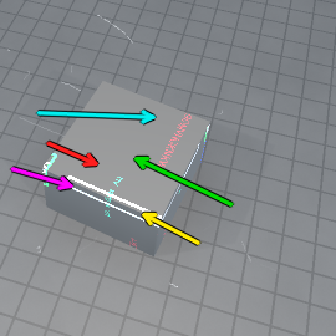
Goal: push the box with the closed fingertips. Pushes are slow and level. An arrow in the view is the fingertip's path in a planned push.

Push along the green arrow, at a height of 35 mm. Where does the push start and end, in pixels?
From (231, 204) to (136, 158)

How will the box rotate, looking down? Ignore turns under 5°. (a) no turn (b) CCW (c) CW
a
